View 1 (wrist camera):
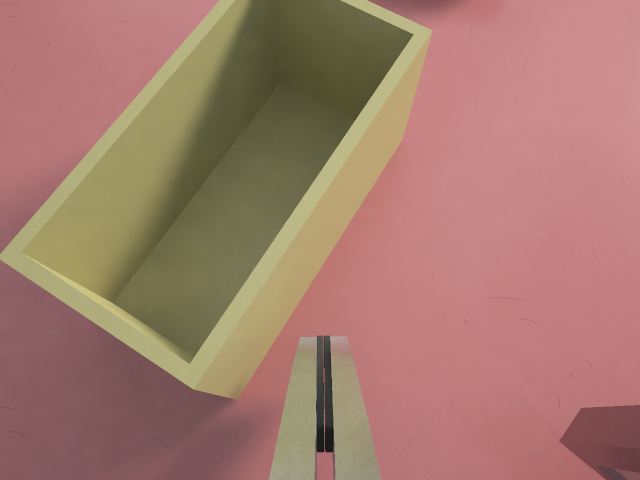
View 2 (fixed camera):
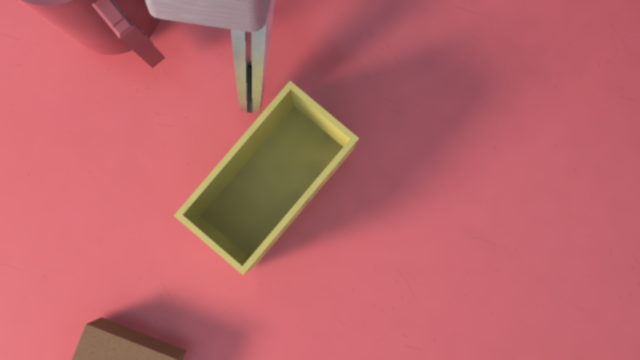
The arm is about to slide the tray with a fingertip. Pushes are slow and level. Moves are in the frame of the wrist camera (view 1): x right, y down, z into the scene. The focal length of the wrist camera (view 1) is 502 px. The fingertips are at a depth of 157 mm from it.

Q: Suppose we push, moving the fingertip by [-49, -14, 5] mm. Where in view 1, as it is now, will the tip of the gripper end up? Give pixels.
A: [172, 300]

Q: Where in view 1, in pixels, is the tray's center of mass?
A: [251, 190]

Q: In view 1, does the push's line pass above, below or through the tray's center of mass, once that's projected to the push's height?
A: Below it

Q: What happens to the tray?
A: It slides, and turns clockwise by about 30° (seen from above).
